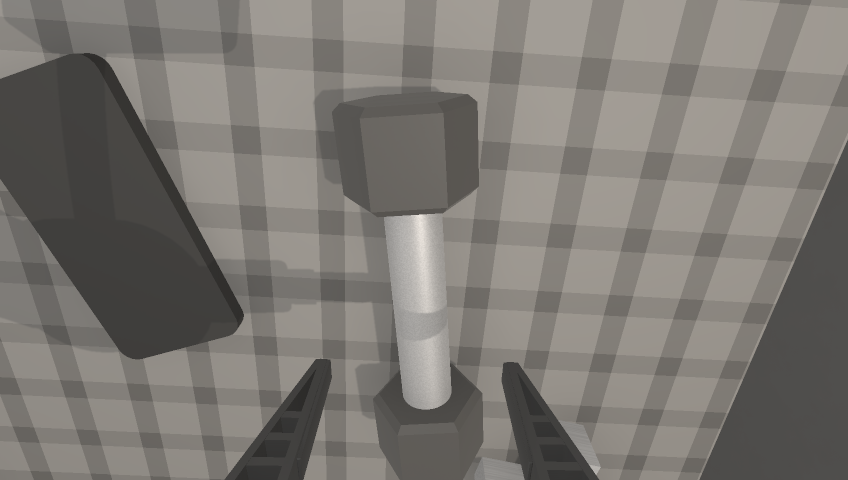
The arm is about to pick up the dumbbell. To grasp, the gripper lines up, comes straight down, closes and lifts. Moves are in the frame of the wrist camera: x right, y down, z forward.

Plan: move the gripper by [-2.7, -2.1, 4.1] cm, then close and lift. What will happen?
A finger hits the dumbbell on the way in.
